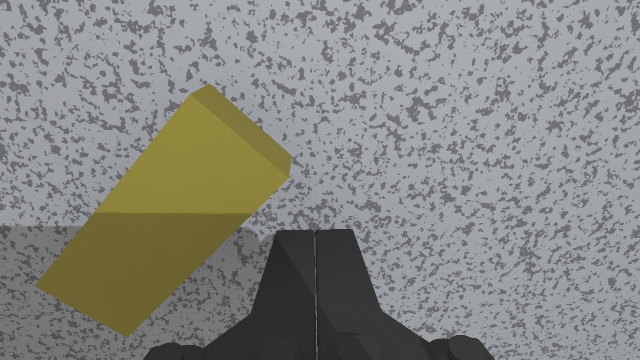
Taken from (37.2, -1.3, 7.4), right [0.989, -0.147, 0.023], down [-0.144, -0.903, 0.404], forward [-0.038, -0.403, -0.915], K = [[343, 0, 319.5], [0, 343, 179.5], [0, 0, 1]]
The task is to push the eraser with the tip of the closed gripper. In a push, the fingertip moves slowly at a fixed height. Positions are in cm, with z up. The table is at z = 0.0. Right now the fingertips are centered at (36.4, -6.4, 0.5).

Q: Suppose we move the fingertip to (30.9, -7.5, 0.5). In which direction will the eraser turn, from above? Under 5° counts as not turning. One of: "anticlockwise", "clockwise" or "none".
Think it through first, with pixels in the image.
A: The push goes from (315, 259) to (114, 321).
In the image, it goes mostly left.
The center of mass is at (165, 219).
The push's line passes below the center of mass.
Pushing left, below the center of mass, turns it clockwise.
Answer: clockwise
